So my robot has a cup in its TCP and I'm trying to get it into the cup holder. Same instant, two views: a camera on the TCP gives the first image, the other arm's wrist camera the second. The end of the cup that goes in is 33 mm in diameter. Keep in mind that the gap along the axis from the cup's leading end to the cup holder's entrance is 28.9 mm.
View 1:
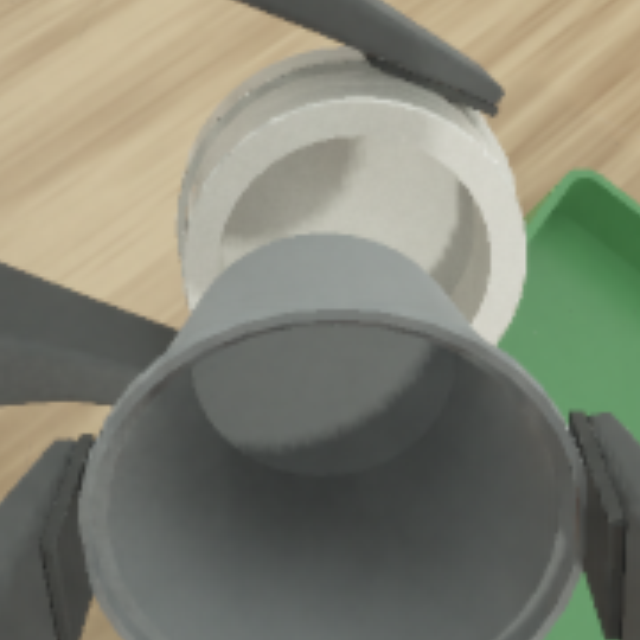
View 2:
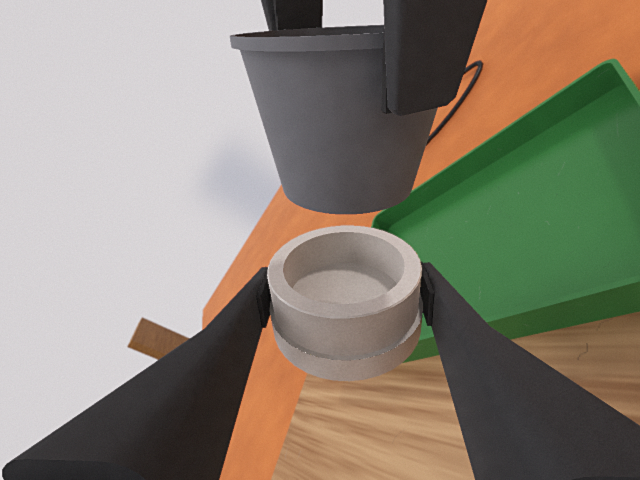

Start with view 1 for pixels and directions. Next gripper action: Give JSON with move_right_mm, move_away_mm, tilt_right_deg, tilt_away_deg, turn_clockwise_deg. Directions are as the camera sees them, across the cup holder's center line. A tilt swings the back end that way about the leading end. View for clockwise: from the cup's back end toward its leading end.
{"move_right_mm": 5.7, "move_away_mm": 1.0, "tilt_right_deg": 2, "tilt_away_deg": -1, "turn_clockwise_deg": 0}

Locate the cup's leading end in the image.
(322, 361)

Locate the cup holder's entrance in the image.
(353, 268)

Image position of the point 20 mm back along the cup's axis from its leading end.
(327, 453)

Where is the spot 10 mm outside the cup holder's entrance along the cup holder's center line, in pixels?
(359, 297)

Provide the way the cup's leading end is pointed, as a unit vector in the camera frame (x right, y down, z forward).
[0.03, -0.45, 0.89]

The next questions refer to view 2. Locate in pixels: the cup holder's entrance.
(343, 262)

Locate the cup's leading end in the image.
(346, 184)

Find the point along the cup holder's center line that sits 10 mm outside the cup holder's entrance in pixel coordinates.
(341, 235)

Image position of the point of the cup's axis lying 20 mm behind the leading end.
(346, 103)

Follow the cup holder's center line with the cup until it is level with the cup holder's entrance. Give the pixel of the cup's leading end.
(350, 272)

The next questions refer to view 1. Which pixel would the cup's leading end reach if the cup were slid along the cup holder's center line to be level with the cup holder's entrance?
(312, 267)

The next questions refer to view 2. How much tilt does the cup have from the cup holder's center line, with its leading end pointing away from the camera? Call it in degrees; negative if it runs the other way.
1
